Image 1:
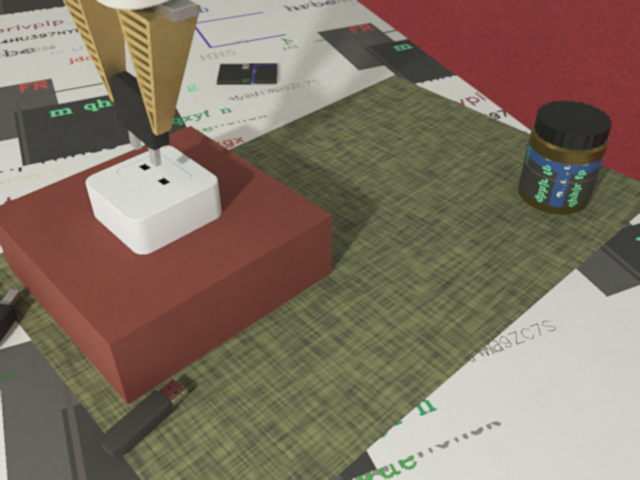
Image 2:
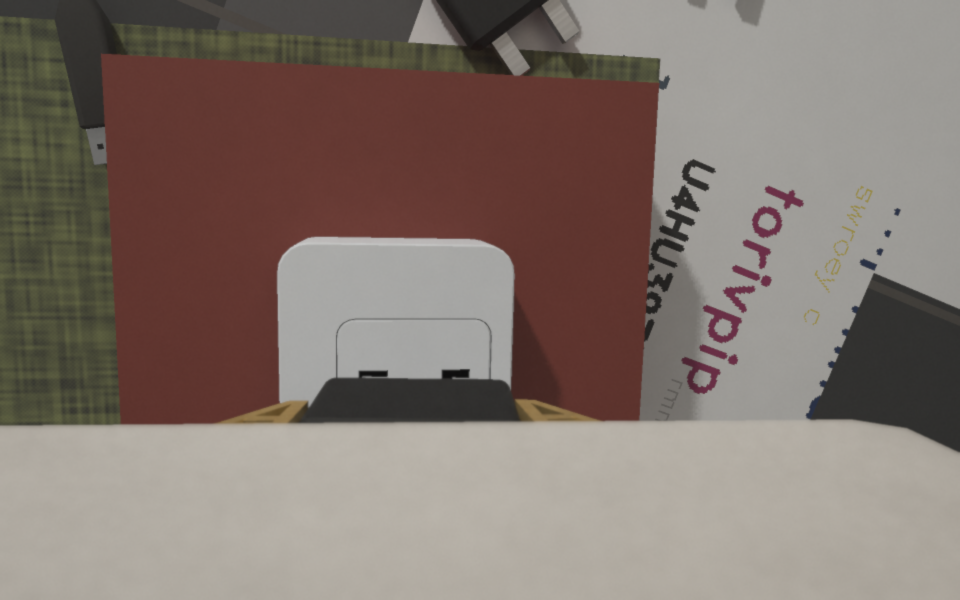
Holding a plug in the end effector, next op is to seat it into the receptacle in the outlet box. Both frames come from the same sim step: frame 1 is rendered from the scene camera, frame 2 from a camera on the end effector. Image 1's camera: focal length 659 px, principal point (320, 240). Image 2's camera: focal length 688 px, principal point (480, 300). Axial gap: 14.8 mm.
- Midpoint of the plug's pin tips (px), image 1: (146, 155)
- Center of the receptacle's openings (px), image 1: (154, 174)
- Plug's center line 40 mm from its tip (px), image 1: (138, 98)
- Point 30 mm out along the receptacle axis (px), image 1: (146, 132)
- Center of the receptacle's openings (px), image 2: (414, 379)
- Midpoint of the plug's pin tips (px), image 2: (420, 384)
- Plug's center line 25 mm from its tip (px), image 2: (415, 416)
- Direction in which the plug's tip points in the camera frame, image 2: [-0.04, -0.15, 0.99]
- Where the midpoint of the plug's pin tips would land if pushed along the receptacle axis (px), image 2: (416, 370)
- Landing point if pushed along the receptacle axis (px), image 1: (150, 175)

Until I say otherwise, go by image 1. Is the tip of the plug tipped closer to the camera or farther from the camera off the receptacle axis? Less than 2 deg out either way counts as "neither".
Farther

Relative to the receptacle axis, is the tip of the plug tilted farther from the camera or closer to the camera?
Farther

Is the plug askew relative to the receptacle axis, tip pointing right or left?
Left

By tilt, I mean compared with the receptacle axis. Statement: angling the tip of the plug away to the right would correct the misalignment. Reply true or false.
true

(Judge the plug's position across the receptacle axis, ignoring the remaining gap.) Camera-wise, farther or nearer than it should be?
Nearer

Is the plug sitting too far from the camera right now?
No

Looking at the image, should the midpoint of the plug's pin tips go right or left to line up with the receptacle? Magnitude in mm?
Right, 3 mm

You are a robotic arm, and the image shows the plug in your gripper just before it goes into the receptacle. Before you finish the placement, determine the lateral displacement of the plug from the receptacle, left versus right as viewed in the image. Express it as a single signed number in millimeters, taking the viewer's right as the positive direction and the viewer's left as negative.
-3 mm

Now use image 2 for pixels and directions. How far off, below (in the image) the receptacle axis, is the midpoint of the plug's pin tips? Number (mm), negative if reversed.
-3

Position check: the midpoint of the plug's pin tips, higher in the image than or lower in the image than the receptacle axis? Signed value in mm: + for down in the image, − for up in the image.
-3
